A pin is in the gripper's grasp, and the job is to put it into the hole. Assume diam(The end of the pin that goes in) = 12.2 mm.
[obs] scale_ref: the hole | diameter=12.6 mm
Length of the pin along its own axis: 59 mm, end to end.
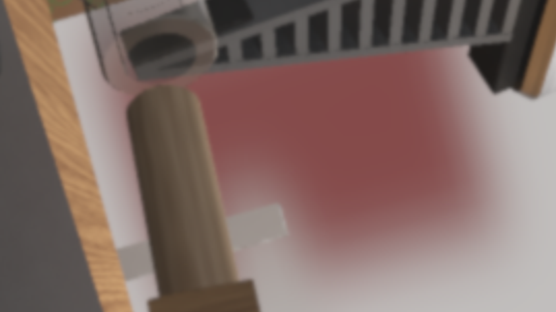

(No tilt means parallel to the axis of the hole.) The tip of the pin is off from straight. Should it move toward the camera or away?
toward
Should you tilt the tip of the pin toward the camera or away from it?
toward
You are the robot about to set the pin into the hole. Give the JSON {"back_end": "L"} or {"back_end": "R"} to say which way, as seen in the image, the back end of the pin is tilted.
{"back_end": "L"}
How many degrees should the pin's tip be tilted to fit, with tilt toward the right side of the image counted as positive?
-4.0°
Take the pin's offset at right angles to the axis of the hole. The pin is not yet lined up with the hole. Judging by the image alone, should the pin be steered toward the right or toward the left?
Toward the right
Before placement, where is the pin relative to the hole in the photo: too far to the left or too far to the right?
It's too far to the left.
